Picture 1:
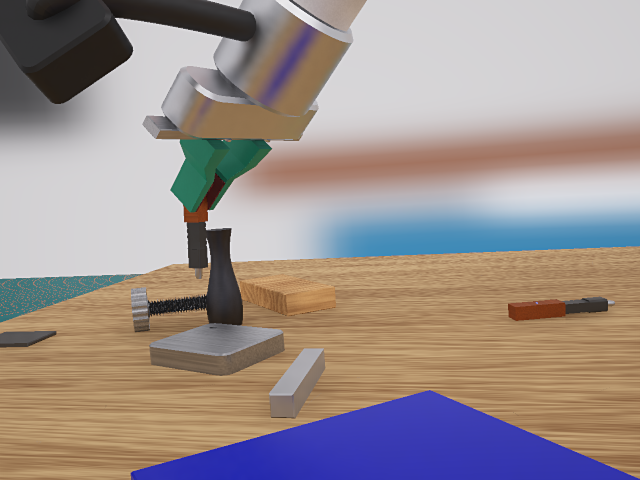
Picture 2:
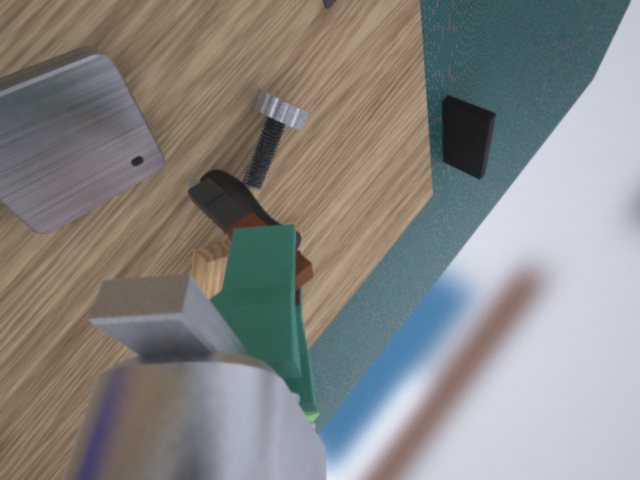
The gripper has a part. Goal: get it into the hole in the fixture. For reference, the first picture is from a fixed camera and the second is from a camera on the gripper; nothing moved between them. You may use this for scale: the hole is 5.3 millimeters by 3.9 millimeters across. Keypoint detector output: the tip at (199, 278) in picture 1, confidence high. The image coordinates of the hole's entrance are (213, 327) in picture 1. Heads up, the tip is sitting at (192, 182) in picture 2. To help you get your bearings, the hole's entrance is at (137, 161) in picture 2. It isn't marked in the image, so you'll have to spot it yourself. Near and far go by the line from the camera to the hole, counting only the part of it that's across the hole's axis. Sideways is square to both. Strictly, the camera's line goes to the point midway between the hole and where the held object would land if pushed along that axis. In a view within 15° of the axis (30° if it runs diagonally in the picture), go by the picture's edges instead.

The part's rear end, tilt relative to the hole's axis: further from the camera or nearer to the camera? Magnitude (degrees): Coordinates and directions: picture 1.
0°
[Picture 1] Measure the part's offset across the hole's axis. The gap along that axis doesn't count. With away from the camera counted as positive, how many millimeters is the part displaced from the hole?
7.1 mm
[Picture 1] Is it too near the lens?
No
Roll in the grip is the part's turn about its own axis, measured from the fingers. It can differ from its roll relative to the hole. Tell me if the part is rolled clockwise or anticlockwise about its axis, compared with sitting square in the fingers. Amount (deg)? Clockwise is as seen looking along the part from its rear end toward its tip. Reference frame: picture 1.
Clockwise, 2°
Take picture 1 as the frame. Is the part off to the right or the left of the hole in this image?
The left
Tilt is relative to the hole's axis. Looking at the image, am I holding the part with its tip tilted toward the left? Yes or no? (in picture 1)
Yes
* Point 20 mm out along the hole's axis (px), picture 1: (210, 293)
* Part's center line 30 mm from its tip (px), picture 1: (196, 227)
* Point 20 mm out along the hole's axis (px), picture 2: (160, 182)
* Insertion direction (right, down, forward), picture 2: [-0.71, -0.53, 0.47]
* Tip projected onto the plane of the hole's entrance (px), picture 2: (157, 153)
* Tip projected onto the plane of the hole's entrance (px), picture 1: (203, 326)
